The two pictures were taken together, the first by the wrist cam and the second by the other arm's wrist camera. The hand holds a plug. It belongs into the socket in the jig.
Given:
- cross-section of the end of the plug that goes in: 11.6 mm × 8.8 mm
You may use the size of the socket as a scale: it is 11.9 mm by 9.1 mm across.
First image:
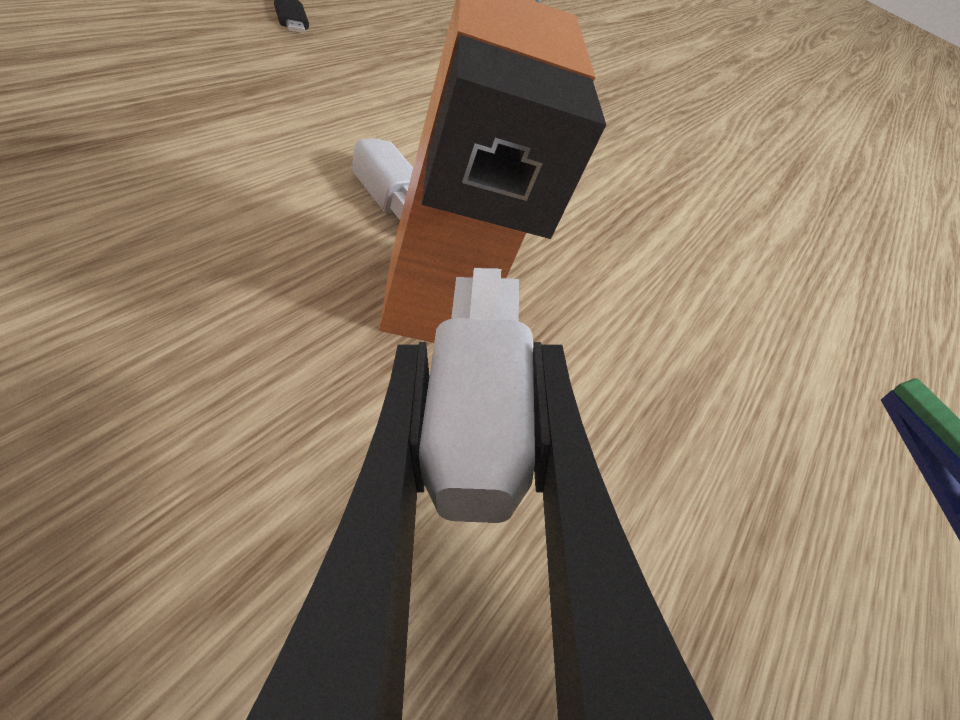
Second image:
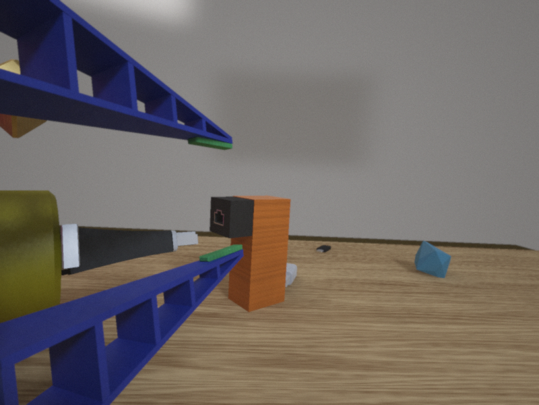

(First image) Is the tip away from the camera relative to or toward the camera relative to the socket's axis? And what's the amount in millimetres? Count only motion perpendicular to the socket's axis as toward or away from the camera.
away, 13 mm

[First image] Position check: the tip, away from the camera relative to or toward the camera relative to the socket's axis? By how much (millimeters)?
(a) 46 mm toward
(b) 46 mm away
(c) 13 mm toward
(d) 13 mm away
d

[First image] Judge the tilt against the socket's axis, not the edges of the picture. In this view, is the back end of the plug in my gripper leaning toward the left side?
Yes

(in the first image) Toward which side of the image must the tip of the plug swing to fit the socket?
Left

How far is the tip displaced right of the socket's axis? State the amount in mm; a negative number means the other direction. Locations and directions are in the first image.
-3

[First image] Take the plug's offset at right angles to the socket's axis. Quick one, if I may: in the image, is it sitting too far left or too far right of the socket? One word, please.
left

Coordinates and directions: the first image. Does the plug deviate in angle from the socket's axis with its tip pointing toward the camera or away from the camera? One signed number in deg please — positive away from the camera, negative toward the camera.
1

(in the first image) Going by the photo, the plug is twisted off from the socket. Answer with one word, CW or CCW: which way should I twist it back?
CW

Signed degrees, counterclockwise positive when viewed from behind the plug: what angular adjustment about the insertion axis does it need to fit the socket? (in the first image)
-17
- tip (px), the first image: [487, 290]
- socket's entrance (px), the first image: [501, 173]
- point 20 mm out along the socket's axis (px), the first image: [504, 233]
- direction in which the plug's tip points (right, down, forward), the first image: [0.05, -0.72, 0.69]
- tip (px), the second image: [194, 239]
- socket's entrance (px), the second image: [218, 218]
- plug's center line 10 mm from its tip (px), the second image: [180, 240]
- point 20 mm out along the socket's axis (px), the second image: [193, 220]
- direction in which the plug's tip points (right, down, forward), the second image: [0.81, -0.01, 0.59]
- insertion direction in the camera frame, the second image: [0.78, -0.02, 0.63]
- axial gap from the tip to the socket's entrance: 20 mm
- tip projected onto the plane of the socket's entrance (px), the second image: [219, 237]
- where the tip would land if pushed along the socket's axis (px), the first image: [486, 230]
